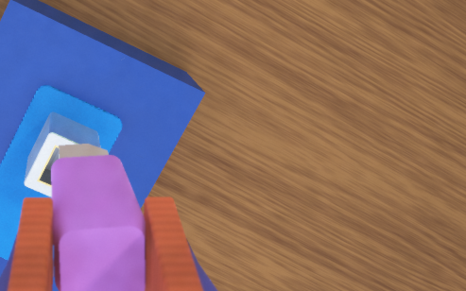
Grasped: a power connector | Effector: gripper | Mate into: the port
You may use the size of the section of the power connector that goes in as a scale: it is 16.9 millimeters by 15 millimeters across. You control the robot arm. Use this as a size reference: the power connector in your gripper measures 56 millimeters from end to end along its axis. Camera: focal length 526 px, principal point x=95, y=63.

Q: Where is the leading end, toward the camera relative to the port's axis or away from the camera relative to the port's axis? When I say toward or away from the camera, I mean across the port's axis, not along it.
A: Toward
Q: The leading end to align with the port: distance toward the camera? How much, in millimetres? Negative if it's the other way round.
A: -29.6
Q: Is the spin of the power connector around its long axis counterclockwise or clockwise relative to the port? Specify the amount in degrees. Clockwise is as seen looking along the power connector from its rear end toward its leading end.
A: 28° counterclockwise
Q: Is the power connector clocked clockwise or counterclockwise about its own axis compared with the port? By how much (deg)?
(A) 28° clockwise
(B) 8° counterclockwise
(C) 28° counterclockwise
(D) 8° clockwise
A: C
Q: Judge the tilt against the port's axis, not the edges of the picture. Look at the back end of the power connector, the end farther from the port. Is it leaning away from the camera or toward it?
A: Toward it
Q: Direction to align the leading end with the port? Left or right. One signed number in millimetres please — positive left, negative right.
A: 7.5
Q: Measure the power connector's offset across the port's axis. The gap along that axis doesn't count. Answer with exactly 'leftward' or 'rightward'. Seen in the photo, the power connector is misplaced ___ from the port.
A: rightward
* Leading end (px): x=83, y=169
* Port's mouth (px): x=63, y=170
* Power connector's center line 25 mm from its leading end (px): x=90, y=203
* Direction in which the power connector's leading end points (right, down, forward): [-0.09, -0.16, 0.98]
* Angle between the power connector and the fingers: 9°
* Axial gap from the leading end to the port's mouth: 63.4 mm
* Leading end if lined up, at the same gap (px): x=63, y=255
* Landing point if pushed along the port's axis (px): x=77, y=105
